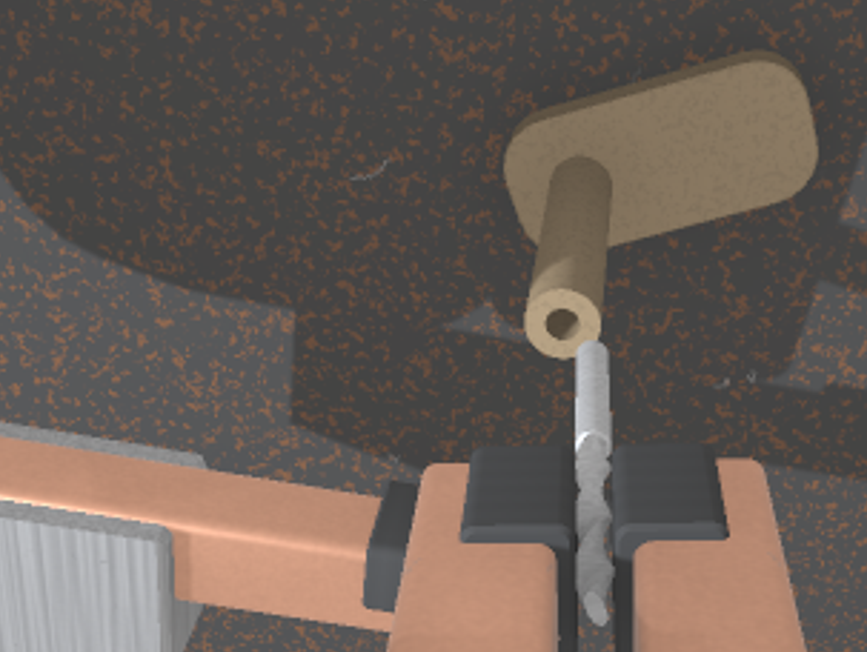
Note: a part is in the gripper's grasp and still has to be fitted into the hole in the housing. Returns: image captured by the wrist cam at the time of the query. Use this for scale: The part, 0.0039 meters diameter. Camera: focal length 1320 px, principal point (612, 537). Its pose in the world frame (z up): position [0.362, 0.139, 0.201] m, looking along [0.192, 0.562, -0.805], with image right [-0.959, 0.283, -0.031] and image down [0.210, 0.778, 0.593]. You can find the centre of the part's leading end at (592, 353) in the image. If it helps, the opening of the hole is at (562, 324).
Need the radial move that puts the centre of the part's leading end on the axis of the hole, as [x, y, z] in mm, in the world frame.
[3.7, -1.7, 0.0]
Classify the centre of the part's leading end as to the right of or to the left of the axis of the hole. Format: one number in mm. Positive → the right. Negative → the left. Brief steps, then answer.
Leading end at (592, 353), hole at (562, 324)
Gap along the axis ≈ 6.5 mm
Pushed straight in, it lands at (594, 328)
Its miss has a component of 32.0 px to the right
Scale that way ≈ 7.97 px/mm
Offset = 32.0 / 7.97 = 4.0 mm
Final answer: +4.0
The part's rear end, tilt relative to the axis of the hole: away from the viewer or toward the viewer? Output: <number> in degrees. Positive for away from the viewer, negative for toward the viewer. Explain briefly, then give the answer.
If it were straight, the part would be seen about 29° from end-on
It's seen about 25° from end-on
Its rear end leans 29 - 25 = 4° toward the viewer, so its leading end points away from the viewer
Final answer: -4
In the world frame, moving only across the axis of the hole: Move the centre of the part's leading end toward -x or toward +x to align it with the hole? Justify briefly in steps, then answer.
Move to the right ≈ -4.0 mm, along [-0.92, 0.39, 0.00]
Move away from the viewer ≈ -0.1 mm, along [0.39, 0.92, 0.00]
x: -4.0 × -0.92 + -0.1 × 0.39 = 3.6 mm
Final answer: +x
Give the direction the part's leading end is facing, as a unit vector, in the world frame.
[0.07, 0.05, -1.00]
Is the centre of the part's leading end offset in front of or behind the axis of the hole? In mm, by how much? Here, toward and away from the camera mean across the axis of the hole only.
Behind, 0.1 mm
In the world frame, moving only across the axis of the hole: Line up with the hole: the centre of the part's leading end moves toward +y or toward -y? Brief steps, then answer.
Move to the right ≈ -4.0 mm, along [-0.92, 0.39, 0.00]
Move away from the viewer ≈ -0.1 mm, along [0.39, 0.92, 0.00]
y: -4.0 × 0.39 + -0.1 × 0.92 = -1.7 mm
Final answer: -y
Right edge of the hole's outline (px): (580, 326)
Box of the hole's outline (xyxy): [545, 308, 580, 340]
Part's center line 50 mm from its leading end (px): (595, 588)
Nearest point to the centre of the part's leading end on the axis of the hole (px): (559, 349)
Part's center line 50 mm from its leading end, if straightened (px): (568, 617)
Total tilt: 5°
